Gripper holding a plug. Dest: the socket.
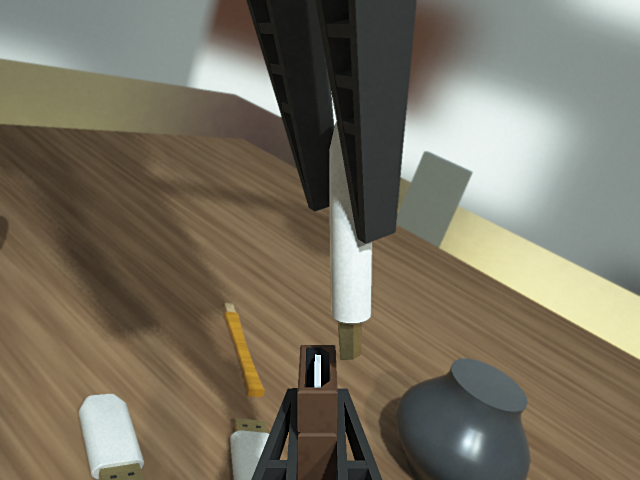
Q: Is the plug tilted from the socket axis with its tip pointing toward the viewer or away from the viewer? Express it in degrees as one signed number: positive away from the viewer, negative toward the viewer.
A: -4
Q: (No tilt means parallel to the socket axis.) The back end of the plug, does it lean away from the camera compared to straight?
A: Yes
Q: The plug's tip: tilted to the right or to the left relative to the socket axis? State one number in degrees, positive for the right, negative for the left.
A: 1
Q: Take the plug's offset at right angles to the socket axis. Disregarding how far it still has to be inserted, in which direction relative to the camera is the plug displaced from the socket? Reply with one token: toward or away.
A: away
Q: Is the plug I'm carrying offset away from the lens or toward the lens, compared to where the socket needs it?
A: It's offset away from the lens.
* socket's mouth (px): (317, 366)
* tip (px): (349, 343)
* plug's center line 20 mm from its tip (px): (349, 256)
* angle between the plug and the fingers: 11 degrees
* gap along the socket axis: 4 mm
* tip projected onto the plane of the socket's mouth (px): (349, 358)
